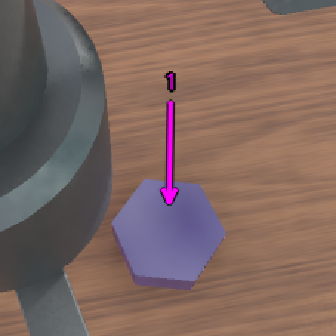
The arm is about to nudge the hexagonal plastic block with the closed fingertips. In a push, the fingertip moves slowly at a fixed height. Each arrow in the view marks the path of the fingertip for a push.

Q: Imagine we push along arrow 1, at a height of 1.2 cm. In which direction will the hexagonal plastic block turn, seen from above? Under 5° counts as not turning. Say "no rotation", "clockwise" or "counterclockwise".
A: no rotation

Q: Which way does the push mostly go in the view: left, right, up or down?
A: down
